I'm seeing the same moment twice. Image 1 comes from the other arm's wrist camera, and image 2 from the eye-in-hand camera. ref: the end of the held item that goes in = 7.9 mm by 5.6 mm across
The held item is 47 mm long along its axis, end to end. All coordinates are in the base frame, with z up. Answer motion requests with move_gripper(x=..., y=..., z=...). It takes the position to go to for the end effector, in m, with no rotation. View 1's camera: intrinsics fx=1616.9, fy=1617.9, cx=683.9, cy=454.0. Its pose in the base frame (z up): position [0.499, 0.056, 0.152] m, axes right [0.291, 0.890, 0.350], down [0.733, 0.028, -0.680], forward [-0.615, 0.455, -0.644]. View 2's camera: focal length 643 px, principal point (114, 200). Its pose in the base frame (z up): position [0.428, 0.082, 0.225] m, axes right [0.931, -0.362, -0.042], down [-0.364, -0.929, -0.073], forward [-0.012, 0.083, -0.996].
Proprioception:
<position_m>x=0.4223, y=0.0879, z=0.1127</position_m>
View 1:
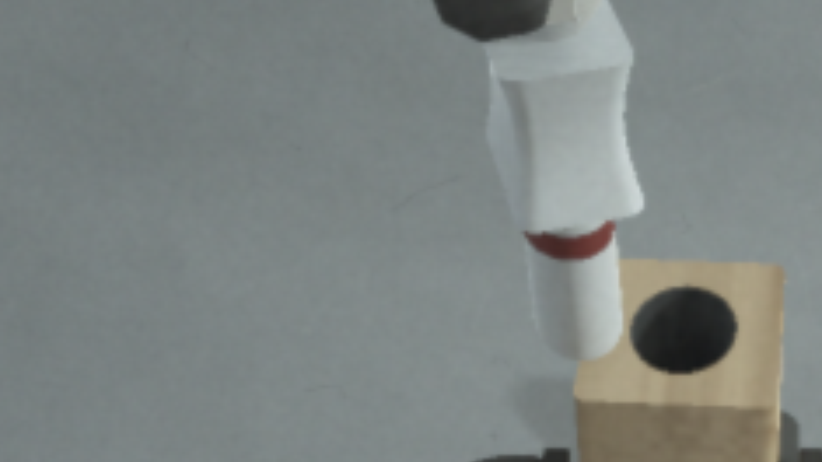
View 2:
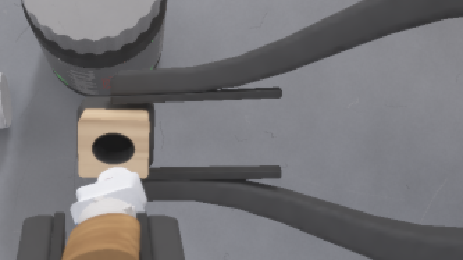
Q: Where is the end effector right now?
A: x=0.4223, y=0.0879, z=0.1127
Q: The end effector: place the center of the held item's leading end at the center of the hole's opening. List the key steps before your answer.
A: Now at x=0.4223, y=0.0879, z=0.1127
Move by x=0.0021, y=0.0060, z=0.0022
x: 0.4223 + 0.0021 = 0.4244
y: 0.0879 + 0.0060 = 0.0939
z: 0.1127 + 0.0022 = 0.1149
=> move_gripper(x=0.4244, y=0.0939, z=0.1149)
